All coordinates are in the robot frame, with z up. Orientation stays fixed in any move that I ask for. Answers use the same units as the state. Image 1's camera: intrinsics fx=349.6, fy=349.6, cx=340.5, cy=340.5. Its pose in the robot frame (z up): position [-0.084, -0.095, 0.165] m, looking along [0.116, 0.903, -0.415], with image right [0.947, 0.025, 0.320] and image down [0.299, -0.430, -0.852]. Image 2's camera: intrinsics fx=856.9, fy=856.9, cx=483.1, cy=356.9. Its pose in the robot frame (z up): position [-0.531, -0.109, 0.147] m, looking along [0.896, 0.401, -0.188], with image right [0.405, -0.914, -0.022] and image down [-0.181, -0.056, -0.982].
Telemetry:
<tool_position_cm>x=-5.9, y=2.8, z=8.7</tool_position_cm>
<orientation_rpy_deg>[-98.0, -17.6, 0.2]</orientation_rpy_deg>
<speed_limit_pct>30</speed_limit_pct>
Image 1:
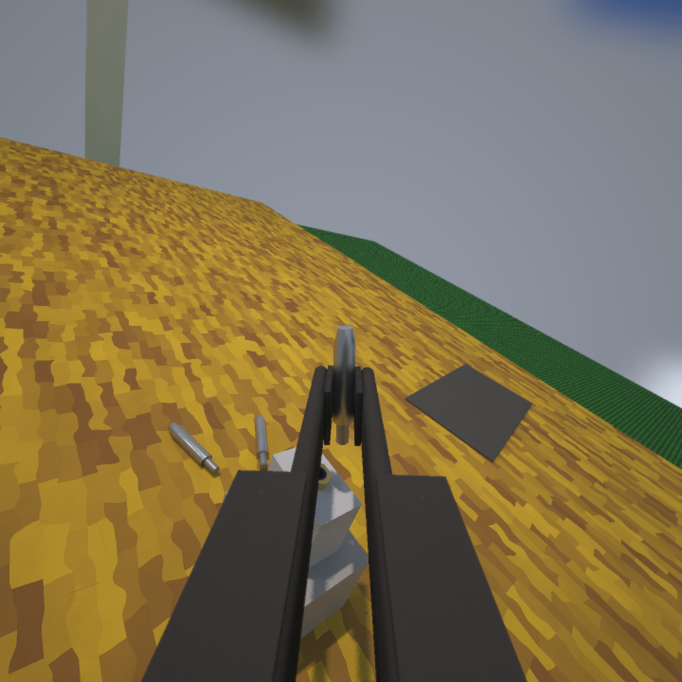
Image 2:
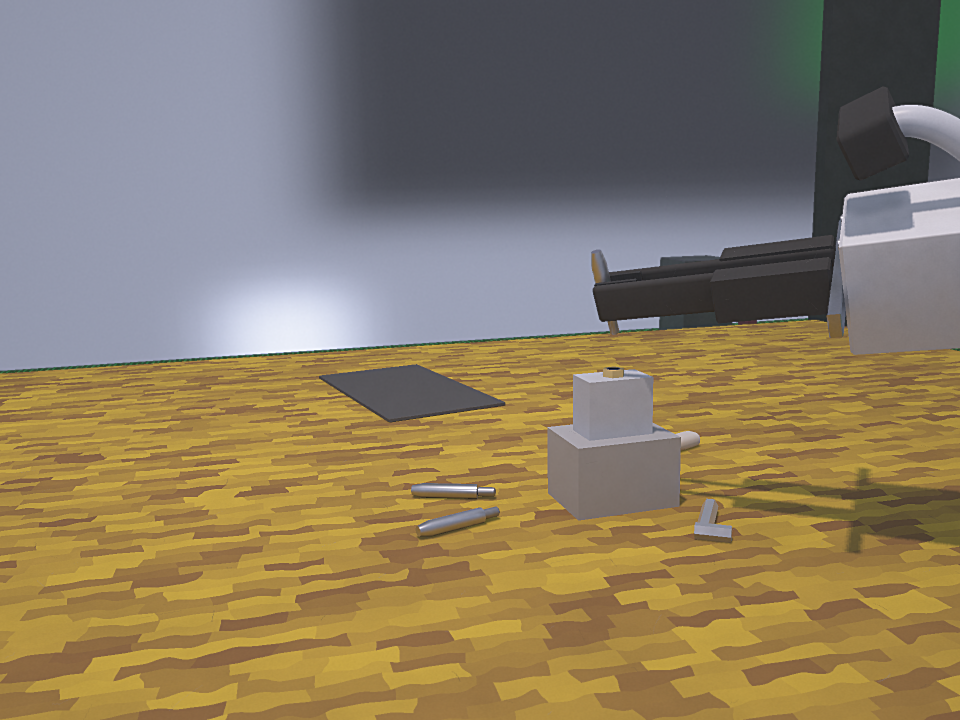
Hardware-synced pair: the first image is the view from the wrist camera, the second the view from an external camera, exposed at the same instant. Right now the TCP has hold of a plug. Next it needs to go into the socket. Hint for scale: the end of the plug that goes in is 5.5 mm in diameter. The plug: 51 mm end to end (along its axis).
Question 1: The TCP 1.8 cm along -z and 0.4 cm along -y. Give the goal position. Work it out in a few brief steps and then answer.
Now at x=-5.9, y=2.8, z=8.7
Move by x=0.0, y=-0.4, z=-1.8
x: -5.9 + 0.0 = -5.9
y: 2.8 - 0.4 = 2.4
z: 8.7 - 1.8 = 6.9
So: x=-5.9, y=2.4, z=6.9
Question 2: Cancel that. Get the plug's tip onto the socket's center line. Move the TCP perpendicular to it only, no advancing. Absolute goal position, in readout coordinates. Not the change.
x=-6.4, y=2.8, z=8.7
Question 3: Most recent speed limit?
30%
